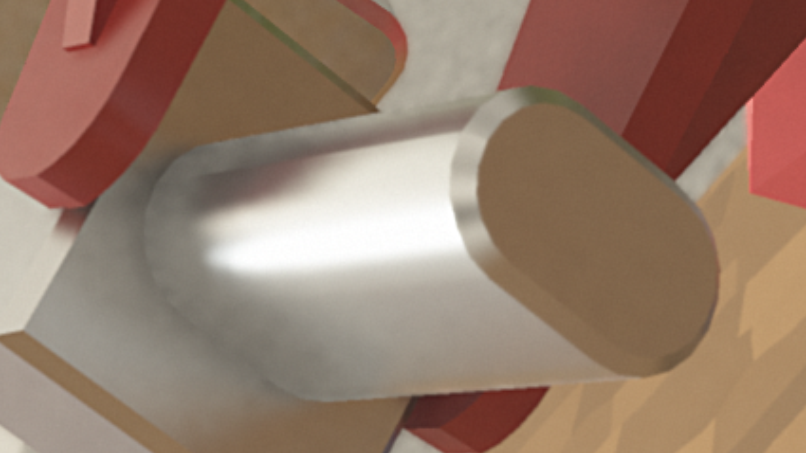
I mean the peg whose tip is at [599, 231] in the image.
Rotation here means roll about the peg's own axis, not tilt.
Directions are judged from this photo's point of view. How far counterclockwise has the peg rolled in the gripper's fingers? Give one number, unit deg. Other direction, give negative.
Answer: -4.8

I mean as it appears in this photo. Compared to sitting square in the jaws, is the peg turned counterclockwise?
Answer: no

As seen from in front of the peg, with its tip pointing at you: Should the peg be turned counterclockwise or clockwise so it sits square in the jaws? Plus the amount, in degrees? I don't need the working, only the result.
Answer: 4.8° counterclockwise

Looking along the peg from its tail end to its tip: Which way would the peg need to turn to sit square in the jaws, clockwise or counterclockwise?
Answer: clockwise
